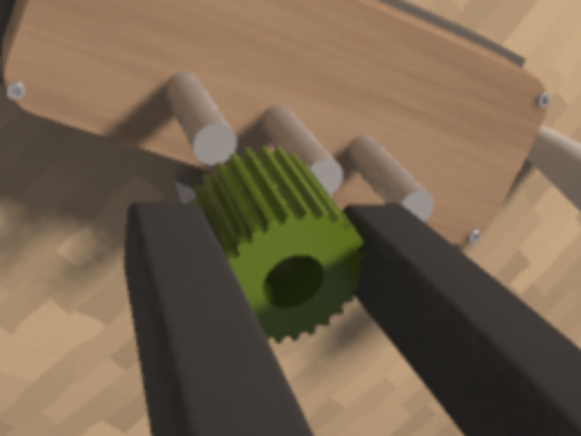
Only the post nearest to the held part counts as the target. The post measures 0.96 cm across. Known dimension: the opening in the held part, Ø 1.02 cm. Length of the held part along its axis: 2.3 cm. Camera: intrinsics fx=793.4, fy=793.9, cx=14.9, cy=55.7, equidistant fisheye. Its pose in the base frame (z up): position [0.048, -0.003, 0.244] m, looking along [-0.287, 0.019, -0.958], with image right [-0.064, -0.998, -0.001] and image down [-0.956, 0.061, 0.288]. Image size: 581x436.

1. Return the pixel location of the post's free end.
(215, 144)
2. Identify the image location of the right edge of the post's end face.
(236, 144)
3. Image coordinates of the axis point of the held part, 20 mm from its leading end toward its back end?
(287, 271)
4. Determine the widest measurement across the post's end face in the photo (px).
45 px
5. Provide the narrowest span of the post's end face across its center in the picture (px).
40 px
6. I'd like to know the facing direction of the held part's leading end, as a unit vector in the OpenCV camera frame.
[-0.02, -0.33, 0.95]
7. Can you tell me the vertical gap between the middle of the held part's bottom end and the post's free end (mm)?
29.9 mm
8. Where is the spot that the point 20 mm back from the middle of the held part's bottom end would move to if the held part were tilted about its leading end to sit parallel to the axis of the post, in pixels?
(286, 266)
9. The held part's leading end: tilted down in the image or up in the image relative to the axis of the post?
up
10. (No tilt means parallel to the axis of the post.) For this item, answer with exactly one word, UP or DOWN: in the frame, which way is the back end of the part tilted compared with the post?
DOWN
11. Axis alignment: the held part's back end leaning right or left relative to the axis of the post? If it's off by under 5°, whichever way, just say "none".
none
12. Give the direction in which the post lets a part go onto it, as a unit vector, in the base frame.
[0.00, 0.00, -1.00]
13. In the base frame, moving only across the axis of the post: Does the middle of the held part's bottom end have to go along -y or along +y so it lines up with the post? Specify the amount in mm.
+y, 0.1 mm
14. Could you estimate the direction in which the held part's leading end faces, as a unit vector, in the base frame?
[0.04, 0.01, -1.00]
